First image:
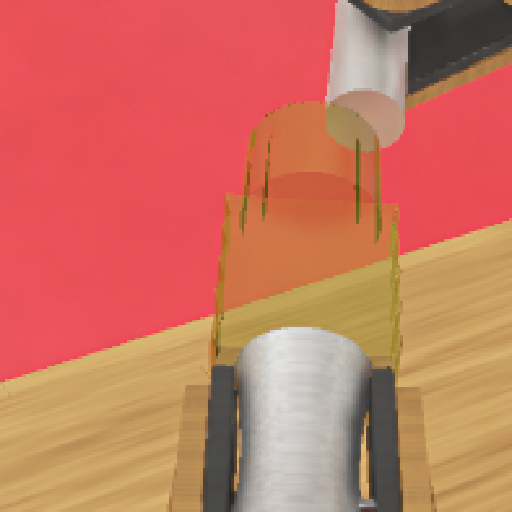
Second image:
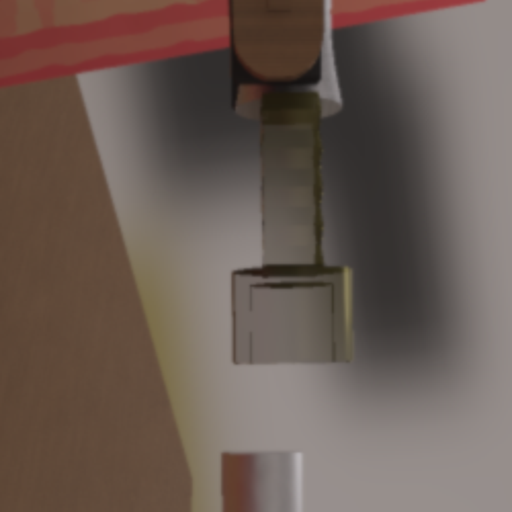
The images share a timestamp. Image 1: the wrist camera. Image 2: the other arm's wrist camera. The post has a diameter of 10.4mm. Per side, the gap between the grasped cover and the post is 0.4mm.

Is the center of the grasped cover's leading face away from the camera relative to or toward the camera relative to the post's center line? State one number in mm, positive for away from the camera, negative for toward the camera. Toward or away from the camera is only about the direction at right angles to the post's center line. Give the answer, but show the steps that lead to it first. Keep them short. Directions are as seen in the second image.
The second image: leading end at [292, 363], post at [261, 452]
The first image: leading end at [314, 151], post at [364, 121]
Let g be the gap along the axis, d the offset away from the second image's camera, and s the offset to the right in the second image
s ≈ 4.2 mm
In the second image it looks 12.0 mm out along the axis: 1.0 g + 0.03 d = 12.0
In the first image it looks -5.8 mm across the axis (right is positive): -1.0 d + 0.03 s = -5.8
Solving: g = 11.8 mm, d = 5.9 mm
Answer: 5.9

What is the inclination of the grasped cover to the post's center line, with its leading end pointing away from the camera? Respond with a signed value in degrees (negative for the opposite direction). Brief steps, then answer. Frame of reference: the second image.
Leading end at [292, 363]
30 mm back along its center line: [289, 141]
If it were straight, that would be at [290, 144]
The difference has a component of 2.6 px toward the camera
At about 1.88 px/mm, that's 2.6 / 1.88 = 1.4 mm
Its back end leans asin(1.4 / 30) = 3° that way, so its leading end points away from the camera
Answer: 3
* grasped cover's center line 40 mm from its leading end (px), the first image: [301, 418]
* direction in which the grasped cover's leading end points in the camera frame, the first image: [0.06, -0.65, 0.76]
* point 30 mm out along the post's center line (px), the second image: [259, 222]
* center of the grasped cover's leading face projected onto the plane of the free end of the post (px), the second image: [293, 450]
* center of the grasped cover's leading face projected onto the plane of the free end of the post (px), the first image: [321, 91]
